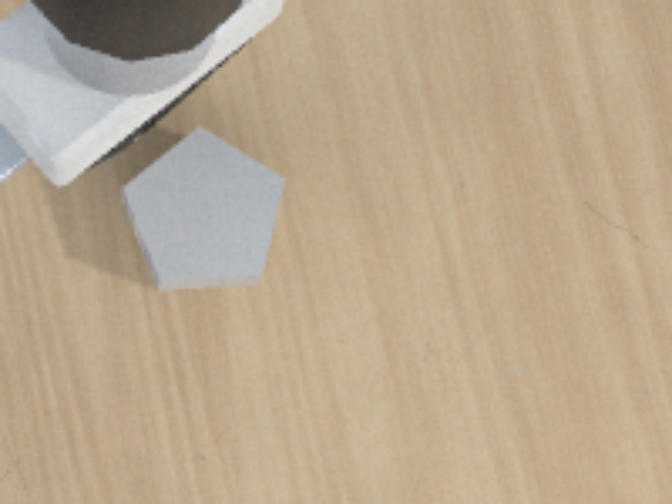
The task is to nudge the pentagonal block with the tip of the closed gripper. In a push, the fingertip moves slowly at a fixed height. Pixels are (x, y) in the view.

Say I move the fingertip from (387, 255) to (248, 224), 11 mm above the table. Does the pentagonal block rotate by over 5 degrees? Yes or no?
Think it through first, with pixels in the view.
In the view, it goes mostly left.
The center of mass is at (203, 215).
The push's line passes through the center of mass.
Pushing left, through the center of mass, slides it with almost no turn.
Answer: No
